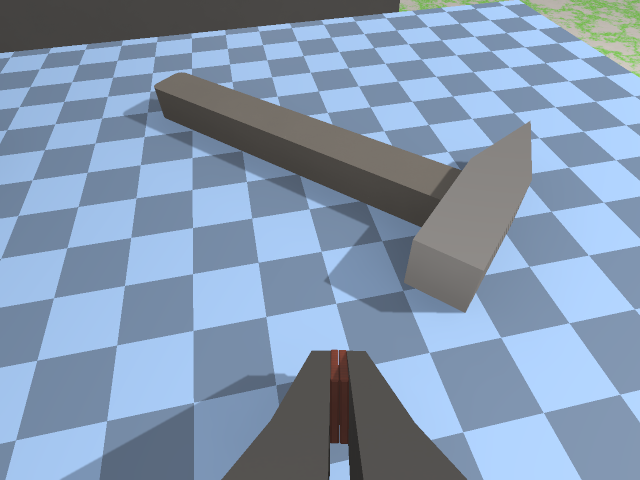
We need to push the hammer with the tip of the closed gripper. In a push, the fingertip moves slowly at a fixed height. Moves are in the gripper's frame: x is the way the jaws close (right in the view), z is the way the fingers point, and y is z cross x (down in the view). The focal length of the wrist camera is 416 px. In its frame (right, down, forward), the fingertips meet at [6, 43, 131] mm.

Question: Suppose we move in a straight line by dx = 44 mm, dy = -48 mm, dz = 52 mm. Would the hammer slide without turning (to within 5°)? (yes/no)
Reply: yes

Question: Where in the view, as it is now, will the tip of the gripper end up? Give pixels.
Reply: [440, 218]

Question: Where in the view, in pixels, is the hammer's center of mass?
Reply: [453, 203]

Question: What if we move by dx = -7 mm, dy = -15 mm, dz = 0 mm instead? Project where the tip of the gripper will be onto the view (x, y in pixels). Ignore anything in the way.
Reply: [314, 329]
